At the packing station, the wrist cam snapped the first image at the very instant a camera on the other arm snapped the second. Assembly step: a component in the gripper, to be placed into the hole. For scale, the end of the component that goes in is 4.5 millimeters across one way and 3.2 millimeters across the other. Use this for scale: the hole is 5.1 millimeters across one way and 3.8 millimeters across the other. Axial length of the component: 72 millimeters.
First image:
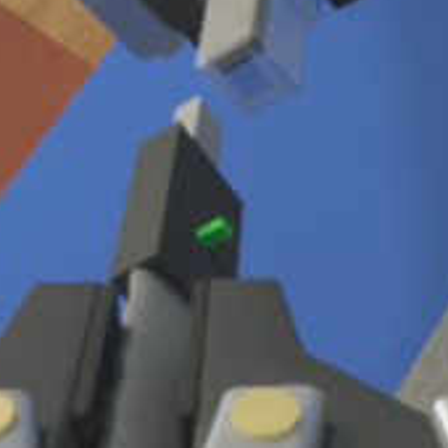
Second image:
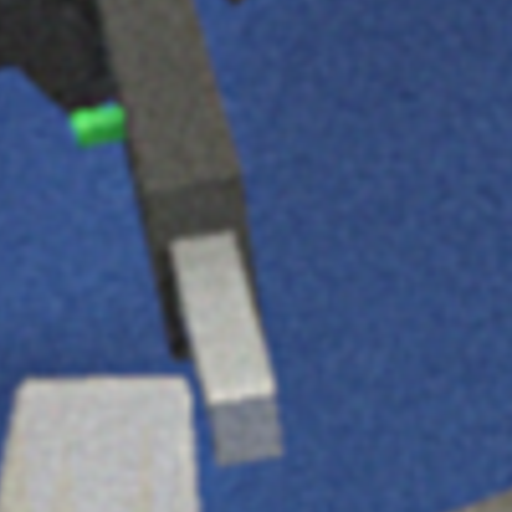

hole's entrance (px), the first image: [247, 79]
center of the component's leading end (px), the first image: [200, 116]
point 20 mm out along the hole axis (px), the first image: [229, 209]
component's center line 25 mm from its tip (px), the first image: [182, 239]
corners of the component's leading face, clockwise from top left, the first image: [176, 107], [200, 94], [223, 124], [200, 138]
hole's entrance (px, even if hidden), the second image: [110, 457]
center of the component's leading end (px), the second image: [245, 428]
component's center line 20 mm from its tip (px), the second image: [185, 190]
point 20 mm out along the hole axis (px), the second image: [139, 257]
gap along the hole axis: 2.2 mm
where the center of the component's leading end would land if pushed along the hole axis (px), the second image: [244, 452]
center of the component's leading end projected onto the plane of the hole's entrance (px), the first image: [202, 103]
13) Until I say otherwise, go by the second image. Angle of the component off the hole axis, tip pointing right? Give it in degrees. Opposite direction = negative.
+12
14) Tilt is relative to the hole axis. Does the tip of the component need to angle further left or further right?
Further left
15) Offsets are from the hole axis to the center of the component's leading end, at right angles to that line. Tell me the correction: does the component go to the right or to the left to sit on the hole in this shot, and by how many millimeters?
To the left, 6.3 millimeters
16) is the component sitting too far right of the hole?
yes
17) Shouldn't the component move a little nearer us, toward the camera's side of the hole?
No
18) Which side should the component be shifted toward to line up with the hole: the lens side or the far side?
the far side
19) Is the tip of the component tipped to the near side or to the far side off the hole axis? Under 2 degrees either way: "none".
far side
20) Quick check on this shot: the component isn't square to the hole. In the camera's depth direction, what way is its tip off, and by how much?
Away from the camera, 7°
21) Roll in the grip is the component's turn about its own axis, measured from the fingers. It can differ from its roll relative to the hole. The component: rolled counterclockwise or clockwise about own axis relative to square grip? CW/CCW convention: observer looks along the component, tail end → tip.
counterclockwise
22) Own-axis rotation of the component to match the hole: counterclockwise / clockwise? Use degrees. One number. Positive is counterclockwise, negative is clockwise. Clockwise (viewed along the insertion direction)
+4
